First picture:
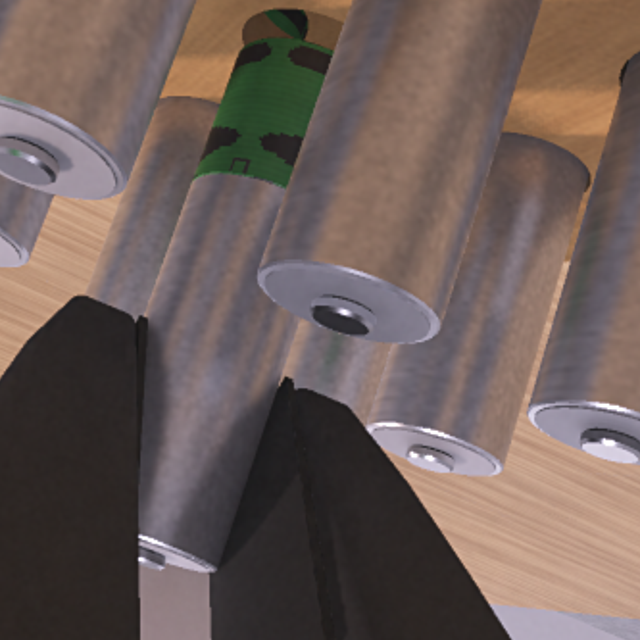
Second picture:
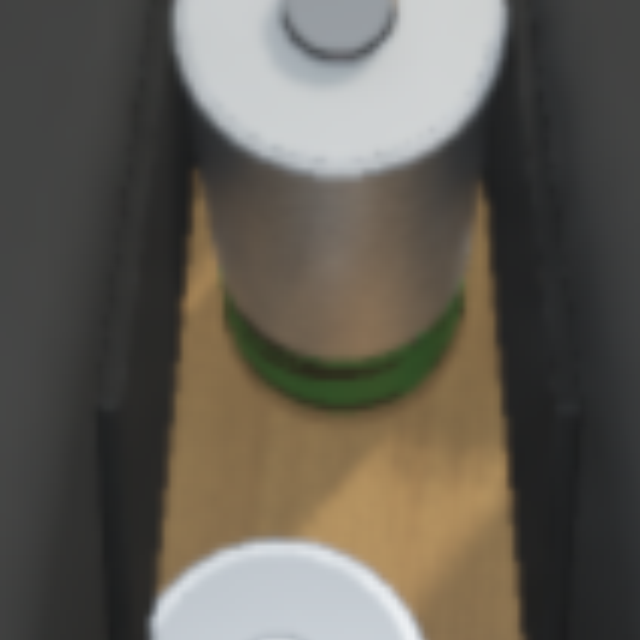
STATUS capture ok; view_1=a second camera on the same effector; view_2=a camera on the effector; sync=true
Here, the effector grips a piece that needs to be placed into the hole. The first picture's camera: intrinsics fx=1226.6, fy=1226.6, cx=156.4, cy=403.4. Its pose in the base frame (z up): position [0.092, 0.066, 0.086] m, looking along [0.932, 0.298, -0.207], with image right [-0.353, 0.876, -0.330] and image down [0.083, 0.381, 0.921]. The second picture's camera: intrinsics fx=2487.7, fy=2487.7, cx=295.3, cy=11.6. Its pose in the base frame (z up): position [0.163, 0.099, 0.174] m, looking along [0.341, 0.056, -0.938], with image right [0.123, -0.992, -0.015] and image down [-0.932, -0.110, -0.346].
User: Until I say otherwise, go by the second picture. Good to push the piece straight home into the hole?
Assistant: Yes. It's lined up and straight, so slide it straight in.
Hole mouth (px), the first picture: (312, 54)
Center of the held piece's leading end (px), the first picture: (305, 76)
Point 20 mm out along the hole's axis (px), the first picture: (250, 230)
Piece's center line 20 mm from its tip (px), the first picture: (243, 255)
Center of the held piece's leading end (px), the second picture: (343, 298)
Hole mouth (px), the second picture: (343, 304)
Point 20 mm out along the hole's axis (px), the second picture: (344, 218)
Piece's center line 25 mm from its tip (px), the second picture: (341, 181)
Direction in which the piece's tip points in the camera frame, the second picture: [0.02, 0.35, 0.94]
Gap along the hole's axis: 2.7 mm
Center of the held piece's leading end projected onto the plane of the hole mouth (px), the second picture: (343, 308)
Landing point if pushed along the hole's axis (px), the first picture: (313, 53)
